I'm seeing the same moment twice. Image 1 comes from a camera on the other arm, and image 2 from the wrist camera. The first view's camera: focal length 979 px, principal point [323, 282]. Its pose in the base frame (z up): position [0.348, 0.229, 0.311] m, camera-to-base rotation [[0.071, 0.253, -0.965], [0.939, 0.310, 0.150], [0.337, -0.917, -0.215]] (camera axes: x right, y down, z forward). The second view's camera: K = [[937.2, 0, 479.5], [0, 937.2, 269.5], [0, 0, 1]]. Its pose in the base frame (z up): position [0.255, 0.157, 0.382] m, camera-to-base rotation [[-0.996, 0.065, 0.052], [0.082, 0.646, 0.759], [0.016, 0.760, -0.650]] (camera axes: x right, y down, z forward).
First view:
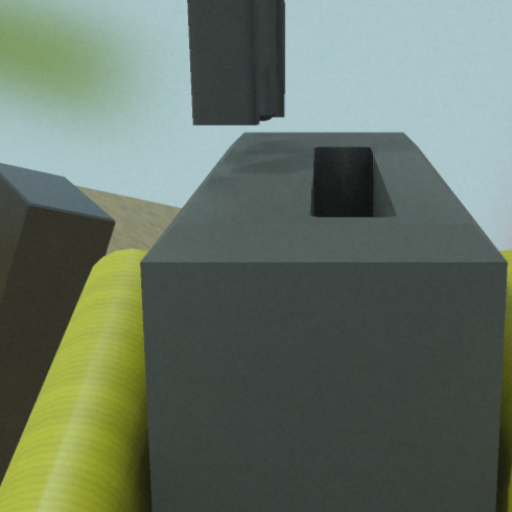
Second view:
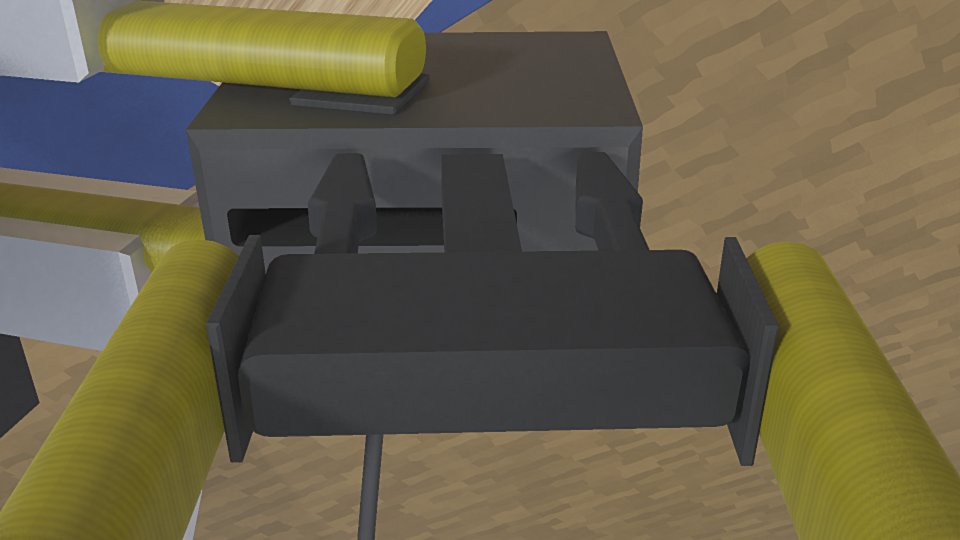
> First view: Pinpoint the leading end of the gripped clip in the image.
[246, 120]

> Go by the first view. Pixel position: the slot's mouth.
[346, 174]

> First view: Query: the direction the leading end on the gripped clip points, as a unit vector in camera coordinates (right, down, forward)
[0.00, 0.98, 0.19]

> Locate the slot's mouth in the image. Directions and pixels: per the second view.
[372, 227]

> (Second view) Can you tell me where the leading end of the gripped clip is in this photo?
[471, 171]

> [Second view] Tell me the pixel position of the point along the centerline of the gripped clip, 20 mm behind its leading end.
[481, 255]

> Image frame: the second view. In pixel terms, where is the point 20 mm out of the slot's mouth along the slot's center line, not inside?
[350, 315]

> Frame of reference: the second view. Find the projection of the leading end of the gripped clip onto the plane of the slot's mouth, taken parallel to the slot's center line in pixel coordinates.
[472, 161]

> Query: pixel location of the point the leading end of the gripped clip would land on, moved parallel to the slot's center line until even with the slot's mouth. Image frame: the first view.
[247, 153]

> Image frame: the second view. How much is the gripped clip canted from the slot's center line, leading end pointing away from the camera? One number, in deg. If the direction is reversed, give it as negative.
1

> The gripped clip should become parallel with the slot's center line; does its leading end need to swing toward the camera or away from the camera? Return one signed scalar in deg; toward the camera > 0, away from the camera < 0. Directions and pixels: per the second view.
1

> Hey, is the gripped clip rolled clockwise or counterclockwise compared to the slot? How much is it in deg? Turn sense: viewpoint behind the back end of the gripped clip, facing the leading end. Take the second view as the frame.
2 degrees clockwise

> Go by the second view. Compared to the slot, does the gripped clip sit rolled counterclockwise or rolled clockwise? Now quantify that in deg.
2 degrees clockwise

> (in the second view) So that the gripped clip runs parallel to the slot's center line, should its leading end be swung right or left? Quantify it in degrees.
4 degrees right

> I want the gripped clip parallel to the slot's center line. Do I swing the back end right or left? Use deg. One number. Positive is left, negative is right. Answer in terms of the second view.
4

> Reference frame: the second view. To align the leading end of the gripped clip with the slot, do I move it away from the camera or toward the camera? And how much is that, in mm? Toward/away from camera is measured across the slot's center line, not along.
11 mm away

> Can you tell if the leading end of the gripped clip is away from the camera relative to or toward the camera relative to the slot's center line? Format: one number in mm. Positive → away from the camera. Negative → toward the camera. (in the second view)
-11

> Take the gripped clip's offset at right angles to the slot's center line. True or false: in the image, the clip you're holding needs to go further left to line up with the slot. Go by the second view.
True

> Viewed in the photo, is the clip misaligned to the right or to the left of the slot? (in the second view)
Right

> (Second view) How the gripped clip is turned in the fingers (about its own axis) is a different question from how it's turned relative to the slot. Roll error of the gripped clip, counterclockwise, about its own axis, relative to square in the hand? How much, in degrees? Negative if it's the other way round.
-1

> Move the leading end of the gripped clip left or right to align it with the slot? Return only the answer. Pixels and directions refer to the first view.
Right

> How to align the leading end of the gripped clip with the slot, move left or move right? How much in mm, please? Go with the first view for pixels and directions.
8 mm right
